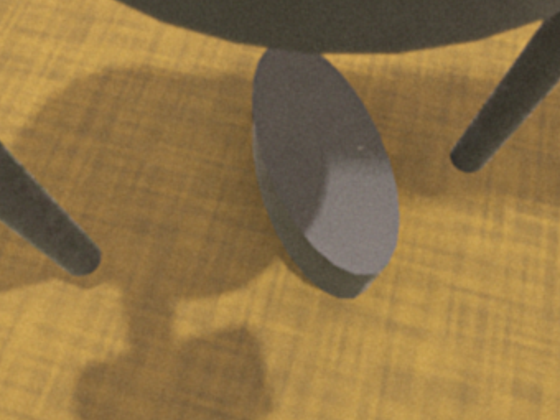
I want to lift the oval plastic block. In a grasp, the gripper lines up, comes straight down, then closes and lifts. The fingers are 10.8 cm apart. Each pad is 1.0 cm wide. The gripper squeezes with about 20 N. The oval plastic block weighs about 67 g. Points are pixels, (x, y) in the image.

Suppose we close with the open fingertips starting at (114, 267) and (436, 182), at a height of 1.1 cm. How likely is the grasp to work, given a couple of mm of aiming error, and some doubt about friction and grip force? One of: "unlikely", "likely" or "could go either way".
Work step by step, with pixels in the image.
Way in: clear.
The fingers overlap it by 2.3 cm from their tips.
Width at the pads: 3.3 cm
Once gripped, the pads press on it about 10° from head-on.
Weight: about 67 g
Center of mass: (316, 169), 1.3 cm horizontally from the middle of where it's gripped
The pads can hold that.
Answer: likely
